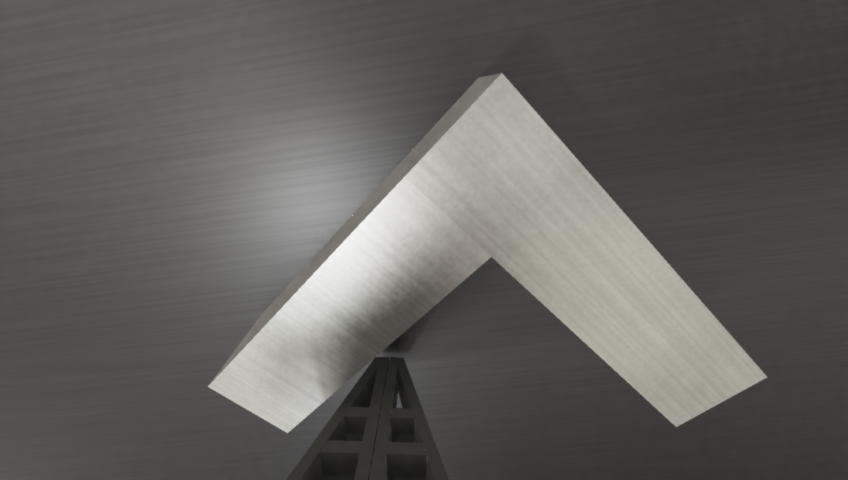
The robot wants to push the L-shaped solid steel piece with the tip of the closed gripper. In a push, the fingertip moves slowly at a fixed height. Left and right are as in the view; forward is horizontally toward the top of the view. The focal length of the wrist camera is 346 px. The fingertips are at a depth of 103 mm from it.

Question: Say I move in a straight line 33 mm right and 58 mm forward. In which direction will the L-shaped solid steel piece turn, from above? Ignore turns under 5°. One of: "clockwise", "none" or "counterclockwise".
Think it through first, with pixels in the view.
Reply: The push goes from (389, 368) to (524, 178).
In the view, it goes mostly up.
The center of mass is at (476, 272). Projected to the push's height, it's at (472, 256).
The push's line passes through the center of mass.
Pushing up, through the center of mass, slides it with almost no turn.
Answer: none

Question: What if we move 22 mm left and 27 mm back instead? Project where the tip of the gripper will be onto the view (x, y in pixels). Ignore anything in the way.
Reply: (328, 430)

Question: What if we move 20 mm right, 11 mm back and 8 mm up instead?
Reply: (458, 420)
